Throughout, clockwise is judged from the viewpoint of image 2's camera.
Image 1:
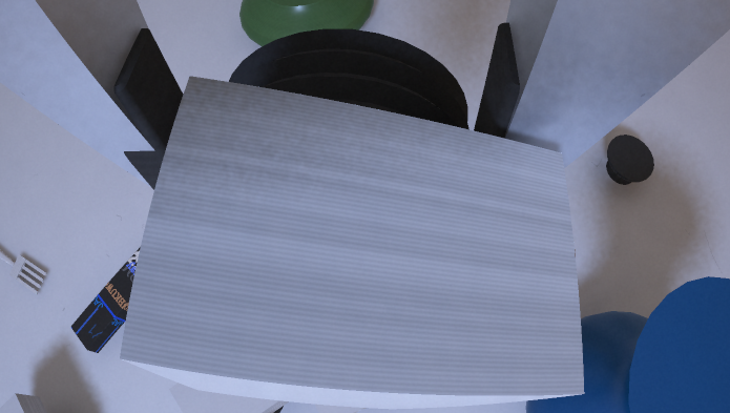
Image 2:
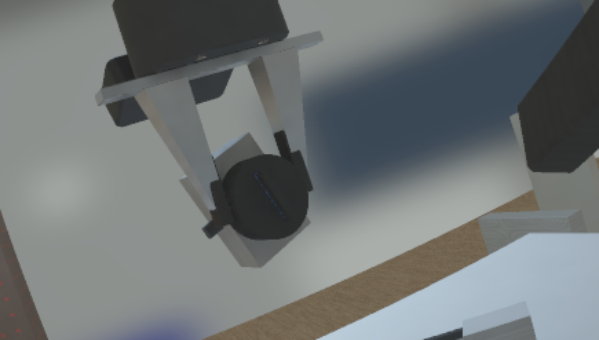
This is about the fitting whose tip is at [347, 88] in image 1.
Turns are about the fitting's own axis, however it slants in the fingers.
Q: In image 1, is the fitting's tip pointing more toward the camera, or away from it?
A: Away

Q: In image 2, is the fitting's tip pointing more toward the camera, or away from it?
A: Toward

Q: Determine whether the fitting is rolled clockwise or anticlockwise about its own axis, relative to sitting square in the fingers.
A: Anticlockwise

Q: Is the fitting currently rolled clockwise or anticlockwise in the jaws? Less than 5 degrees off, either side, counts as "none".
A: Anticlockwise
